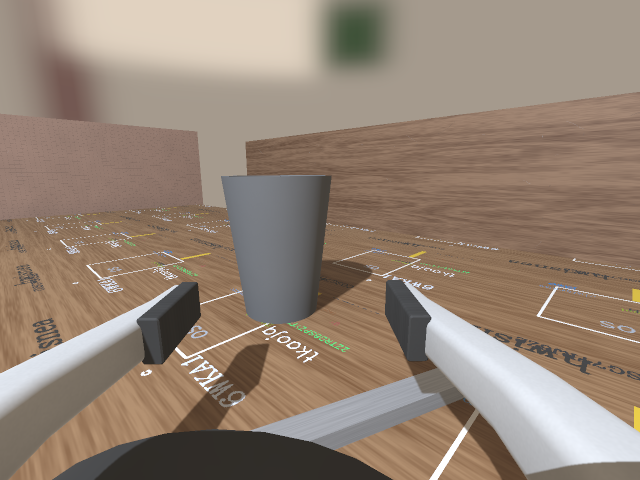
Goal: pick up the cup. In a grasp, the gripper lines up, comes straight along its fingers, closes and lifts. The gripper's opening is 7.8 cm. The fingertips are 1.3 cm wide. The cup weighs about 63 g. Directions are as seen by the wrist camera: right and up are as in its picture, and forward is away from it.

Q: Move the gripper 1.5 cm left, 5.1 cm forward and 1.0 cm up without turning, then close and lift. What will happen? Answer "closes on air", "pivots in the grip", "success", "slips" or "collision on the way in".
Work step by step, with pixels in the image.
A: Open fingertips: (208, 265) and (342, 264)
Their height above the table: 4.5 cm
Way in: clear.
Between the pads: nothing. They close 0.9 cm short of it.
Answer: closes on air

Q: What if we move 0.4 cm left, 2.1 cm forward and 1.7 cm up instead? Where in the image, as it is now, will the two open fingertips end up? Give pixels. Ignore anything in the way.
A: (208, 257) and (368, 255)

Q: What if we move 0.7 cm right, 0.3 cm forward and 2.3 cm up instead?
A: (219, 245) and (399, 244)

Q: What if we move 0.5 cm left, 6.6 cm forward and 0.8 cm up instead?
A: (231, 267) and (355, 266)

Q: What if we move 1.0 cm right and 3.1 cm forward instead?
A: (242, 288) and (392, 286)

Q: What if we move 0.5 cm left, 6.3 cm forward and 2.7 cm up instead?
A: (229, 237) and (355, 236)

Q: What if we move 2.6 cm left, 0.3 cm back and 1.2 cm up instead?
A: (134, 271) and (324, 269)

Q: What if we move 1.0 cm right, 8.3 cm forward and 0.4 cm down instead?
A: (260, 282) and (374, 281)
